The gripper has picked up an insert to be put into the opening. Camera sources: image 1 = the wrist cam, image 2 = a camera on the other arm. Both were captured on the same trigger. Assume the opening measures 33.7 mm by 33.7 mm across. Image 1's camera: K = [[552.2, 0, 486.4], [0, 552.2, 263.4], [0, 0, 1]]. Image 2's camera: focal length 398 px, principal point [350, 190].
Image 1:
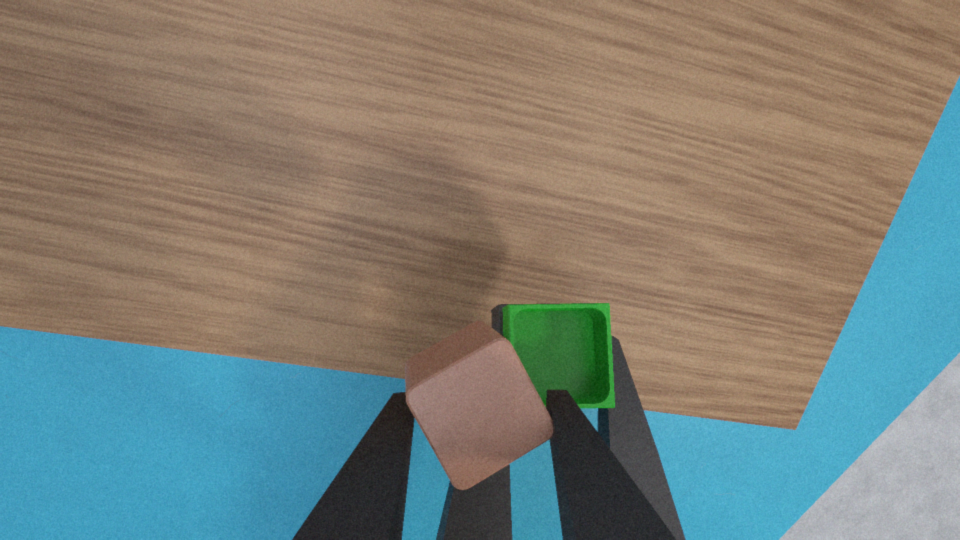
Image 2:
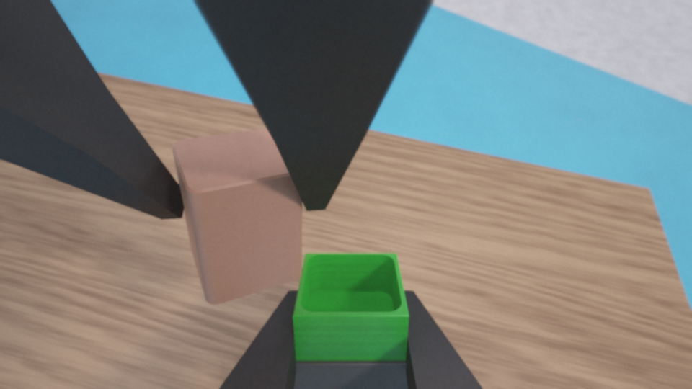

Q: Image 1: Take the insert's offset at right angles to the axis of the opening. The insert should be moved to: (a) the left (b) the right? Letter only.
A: b

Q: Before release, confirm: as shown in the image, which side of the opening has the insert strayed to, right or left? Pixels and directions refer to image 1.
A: Left

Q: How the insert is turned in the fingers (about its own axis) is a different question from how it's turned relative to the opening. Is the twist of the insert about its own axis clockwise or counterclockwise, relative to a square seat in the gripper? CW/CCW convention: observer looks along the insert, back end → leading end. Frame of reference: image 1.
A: Counterclockwise

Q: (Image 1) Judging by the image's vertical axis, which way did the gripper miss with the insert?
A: Down

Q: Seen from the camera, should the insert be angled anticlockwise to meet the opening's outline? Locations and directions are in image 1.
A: No

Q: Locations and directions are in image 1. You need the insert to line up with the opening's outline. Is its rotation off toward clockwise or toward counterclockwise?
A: It's off toward counterclockwise.

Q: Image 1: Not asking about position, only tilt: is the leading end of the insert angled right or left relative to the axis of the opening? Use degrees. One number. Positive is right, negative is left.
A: -4

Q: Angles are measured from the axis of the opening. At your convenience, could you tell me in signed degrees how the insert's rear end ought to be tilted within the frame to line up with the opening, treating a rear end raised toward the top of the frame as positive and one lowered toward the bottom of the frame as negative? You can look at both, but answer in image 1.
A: +9°

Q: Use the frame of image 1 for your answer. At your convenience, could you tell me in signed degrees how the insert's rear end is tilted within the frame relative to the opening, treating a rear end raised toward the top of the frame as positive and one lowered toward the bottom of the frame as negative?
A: -9°
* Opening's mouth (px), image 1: [561, 355]
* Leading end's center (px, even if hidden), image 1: [464, 379]
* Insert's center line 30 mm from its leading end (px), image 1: [476, 403]
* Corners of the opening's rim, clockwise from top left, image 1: [513, 308], [605, 307], [610, 403], [515, 406]
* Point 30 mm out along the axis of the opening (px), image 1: [583, 357]
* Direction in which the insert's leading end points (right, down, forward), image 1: [-0.15, -0.01, 0.99]
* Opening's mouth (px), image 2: [350, 280]
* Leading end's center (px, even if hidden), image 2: [245, 261]
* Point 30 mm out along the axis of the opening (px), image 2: [350, 205]
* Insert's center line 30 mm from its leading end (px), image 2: [238, 185]
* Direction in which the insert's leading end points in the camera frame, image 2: [-0.07, 0.84, 0.54]
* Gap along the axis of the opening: 12.4 mm
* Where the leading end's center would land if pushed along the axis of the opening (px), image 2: [249, 292]
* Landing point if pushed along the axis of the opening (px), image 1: [462, 377]

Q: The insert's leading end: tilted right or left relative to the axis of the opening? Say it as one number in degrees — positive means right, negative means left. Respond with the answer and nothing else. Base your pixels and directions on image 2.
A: -3

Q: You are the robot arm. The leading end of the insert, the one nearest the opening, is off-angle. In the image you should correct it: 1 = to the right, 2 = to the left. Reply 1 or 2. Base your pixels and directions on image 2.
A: 1
